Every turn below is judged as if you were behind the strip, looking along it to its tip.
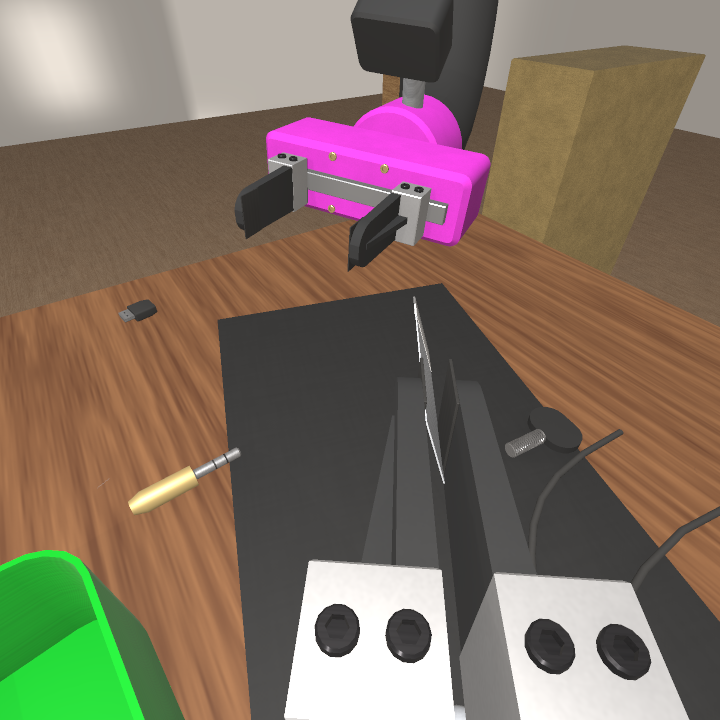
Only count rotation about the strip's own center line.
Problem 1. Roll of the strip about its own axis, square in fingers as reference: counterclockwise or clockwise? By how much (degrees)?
17.7 degrees counterclockwise
